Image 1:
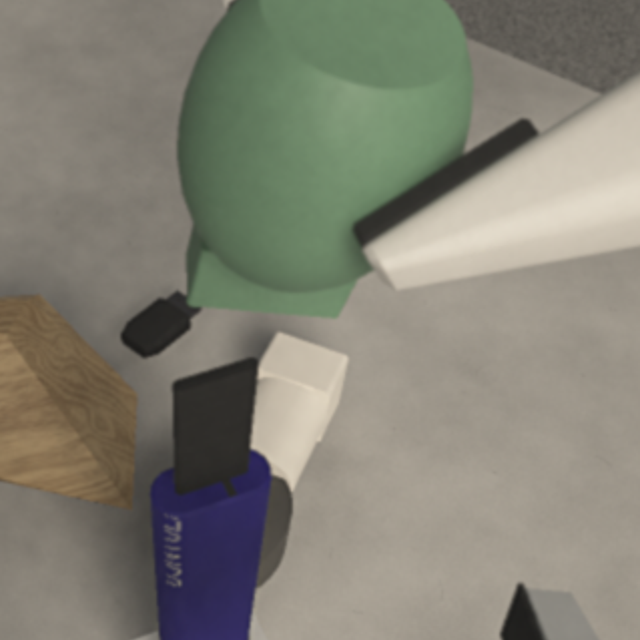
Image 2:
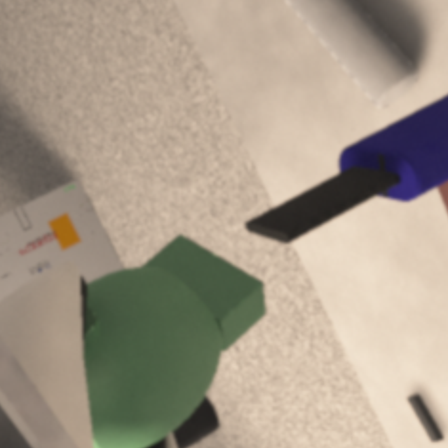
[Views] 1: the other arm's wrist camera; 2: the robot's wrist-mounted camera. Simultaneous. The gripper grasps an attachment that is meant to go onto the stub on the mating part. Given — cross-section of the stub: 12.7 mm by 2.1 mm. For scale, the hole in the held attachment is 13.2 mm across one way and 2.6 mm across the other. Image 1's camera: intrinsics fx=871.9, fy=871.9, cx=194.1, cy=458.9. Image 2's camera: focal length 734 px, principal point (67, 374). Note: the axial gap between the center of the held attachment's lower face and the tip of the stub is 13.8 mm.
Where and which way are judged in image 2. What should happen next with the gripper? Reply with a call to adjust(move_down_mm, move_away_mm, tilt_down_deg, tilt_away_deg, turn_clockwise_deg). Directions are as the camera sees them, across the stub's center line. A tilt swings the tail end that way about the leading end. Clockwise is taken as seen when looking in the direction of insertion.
adjust(-2.6, 5.3, -12, 0, -20)

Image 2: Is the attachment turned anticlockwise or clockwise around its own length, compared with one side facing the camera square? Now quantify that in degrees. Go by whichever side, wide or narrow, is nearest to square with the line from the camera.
35 degrees anticlockwise

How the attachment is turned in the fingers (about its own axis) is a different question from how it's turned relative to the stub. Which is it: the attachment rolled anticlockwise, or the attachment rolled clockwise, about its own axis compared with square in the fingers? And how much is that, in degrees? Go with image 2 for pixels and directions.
20 degrees clockwise
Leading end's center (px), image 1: (261, 286)
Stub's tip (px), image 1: (216, 373)
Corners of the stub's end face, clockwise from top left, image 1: (170, 381), (254, 355), (261, 366), (176, 392)
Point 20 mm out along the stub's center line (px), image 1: (220, 261)
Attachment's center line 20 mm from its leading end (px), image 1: (307, 165)
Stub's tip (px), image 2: (265, 232)
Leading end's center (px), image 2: (222, 272)
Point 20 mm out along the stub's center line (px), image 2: (175, 281)
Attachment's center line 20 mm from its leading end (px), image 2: (138, 346)
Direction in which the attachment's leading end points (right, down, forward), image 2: [0.74, -0.64, 0.21]
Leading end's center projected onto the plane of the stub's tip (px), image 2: (286, 237)
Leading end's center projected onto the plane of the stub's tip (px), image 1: (254, 360)

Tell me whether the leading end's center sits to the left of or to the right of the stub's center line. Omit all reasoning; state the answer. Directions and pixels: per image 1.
Right

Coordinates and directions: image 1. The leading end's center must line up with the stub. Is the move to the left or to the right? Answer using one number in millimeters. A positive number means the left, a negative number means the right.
+5.1

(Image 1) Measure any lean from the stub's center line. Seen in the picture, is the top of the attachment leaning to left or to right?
right
